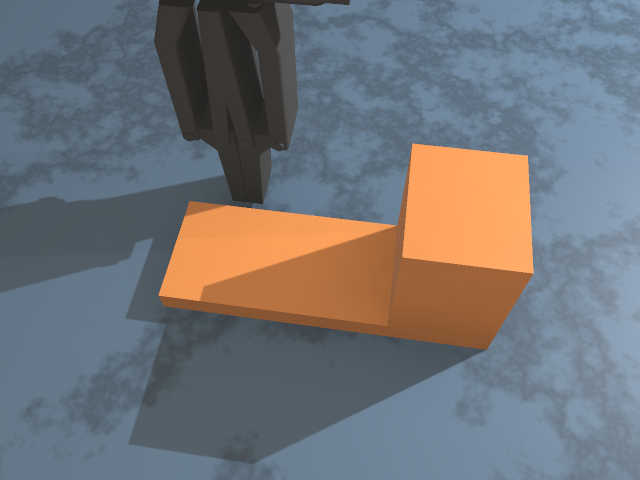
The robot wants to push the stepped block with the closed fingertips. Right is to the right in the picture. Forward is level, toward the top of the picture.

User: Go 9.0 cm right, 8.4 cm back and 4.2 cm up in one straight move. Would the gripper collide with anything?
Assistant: Yes
